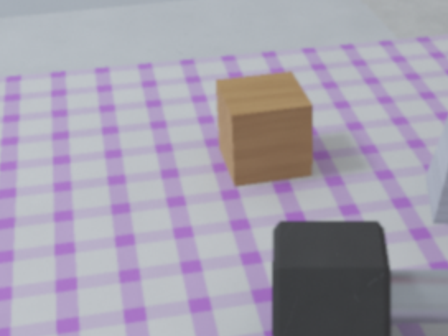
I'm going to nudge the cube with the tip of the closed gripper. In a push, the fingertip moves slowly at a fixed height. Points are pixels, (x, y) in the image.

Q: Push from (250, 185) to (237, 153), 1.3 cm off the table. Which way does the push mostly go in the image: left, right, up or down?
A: up

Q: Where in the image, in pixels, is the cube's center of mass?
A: (263, 127)

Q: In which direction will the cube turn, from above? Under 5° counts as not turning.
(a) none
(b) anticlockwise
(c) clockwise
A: c
